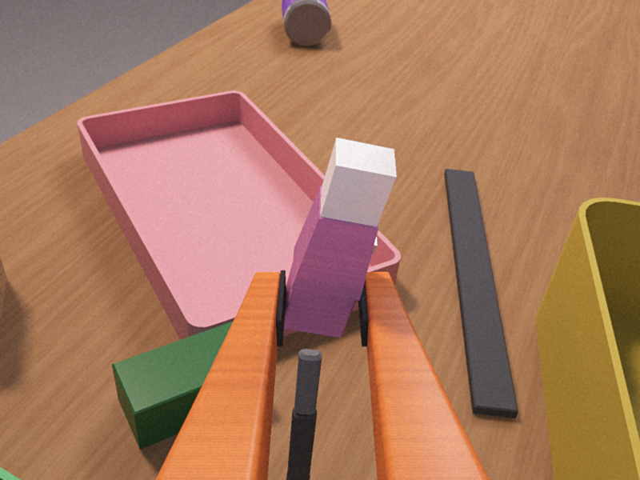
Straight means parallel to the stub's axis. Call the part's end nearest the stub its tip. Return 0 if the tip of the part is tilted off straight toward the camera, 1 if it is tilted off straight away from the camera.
1

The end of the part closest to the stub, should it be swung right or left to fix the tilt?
It should be swung right.

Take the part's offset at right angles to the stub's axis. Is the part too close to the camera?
Yes.

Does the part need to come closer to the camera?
No.

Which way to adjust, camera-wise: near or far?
Far.
